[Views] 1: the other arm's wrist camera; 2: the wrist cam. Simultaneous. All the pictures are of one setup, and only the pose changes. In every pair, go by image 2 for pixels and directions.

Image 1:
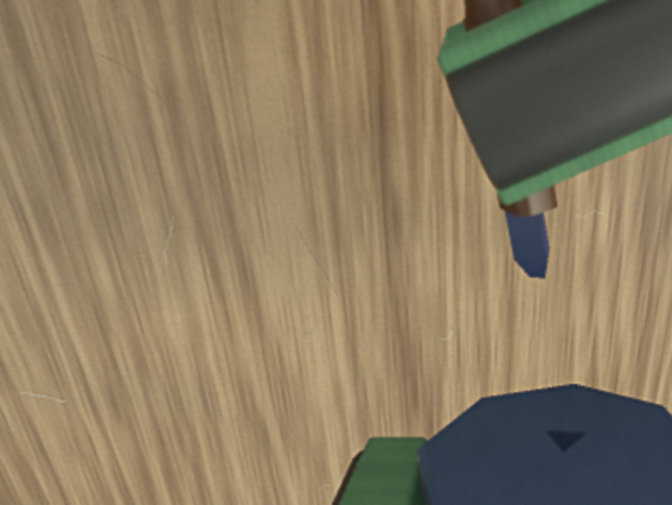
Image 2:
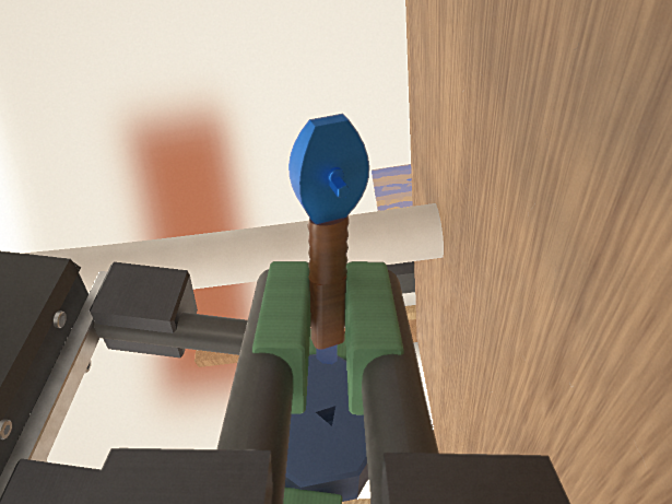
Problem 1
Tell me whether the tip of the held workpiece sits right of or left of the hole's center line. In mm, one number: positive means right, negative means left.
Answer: 0.3
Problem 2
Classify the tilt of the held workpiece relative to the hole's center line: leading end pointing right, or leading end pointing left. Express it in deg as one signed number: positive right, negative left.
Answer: -1
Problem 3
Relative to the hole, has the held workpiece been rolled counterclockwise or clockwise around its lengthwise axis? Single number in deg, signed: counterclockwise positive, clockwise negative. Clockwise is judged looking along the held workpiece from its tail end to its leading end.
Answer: 33

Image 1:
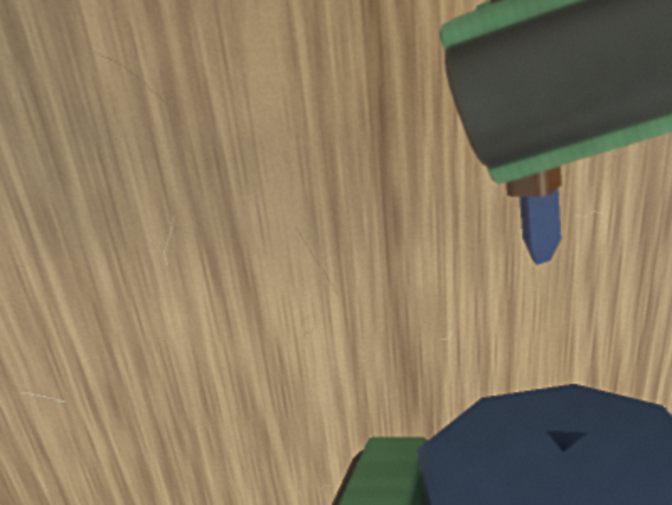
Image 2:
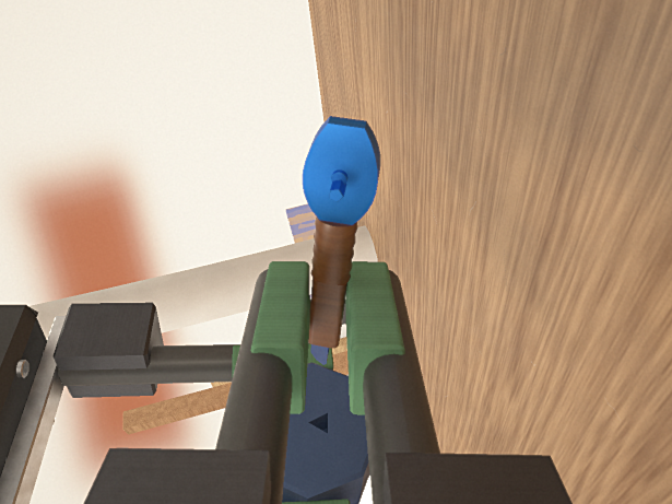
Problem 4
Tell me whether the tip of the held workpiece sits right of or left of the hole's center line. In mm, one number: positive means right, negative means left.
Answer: -0.2
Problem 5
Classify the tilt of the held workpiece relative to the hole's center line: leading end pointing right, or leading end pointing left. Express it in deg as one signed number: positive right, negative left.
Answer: -3
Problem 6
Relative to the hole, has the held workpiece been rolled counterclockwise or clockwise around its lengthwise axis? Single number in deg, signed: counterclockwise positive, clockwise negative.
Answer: -9

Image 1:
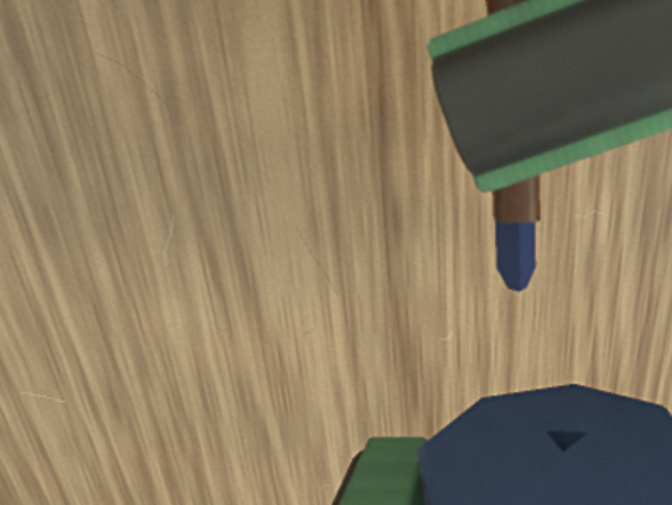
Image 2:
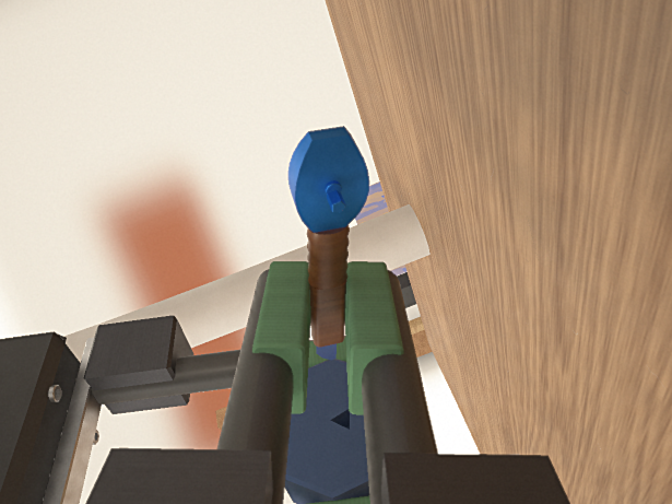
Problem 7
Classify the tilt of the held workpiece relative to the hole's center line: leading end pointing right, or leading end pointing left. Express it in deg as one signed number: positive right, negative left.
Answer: -9
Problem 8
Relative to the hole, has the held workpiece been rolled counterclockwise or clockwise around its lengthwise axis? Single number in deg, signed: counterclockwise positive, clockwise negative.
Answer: 15

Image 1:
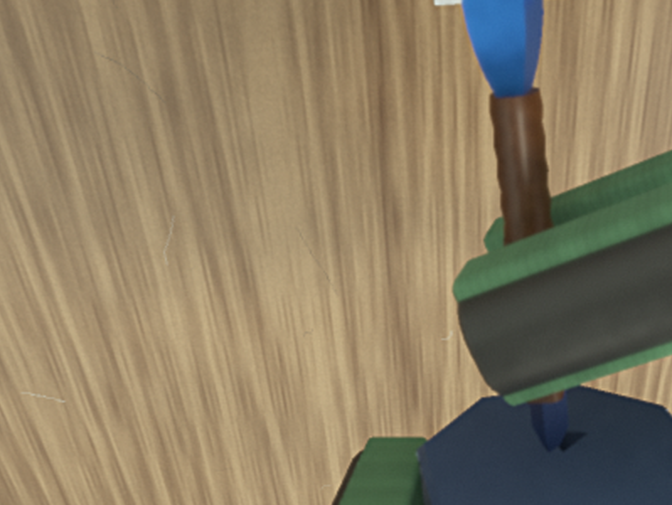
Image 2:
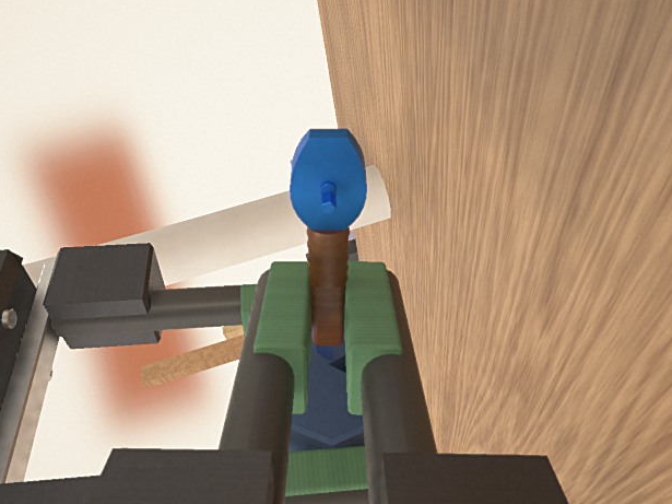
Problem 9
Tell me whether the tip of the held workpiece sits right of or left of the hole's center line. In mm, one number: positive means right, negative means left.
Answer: -3.6
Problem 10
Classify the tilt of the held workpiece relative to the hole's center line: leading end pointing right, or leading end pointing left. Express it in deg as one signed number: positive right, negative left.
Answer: -1
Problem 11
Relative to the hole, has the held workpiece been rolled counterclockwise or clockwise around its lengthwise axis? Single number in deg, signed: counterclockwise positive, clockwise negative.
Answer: -1
